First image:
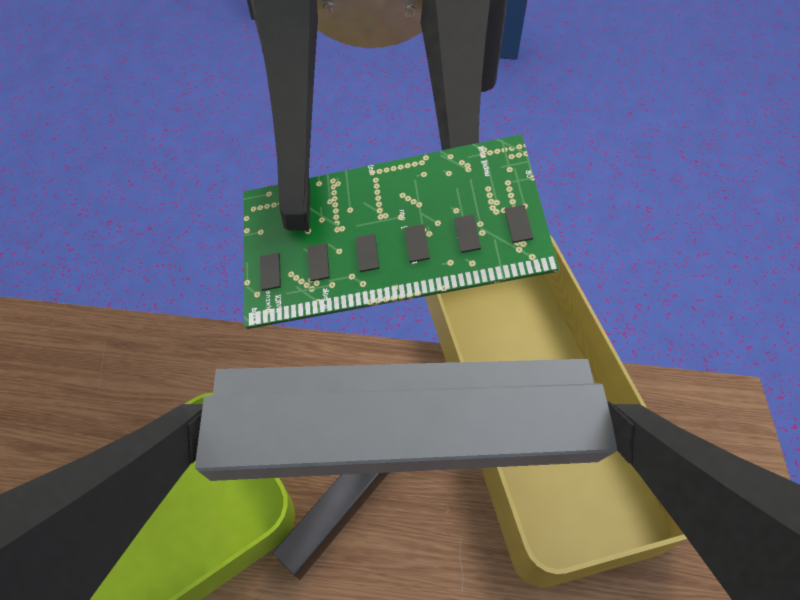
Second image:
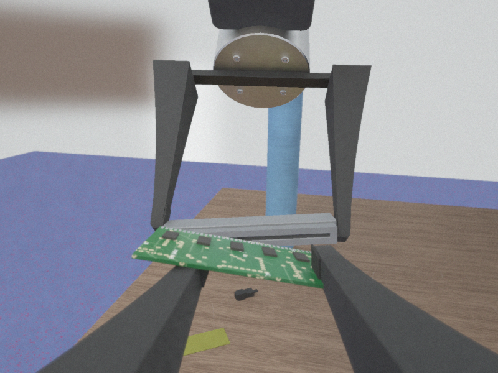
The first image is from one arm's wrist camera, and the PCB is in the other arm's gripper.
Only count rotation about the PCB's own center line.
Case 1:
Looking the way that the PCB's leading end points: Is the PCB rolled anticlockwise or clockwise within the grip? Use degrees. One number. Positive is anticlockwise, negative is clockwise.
-13
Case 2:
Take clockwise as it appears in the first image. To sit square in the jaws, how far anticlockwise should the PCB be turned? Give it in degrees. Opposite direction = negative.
-13
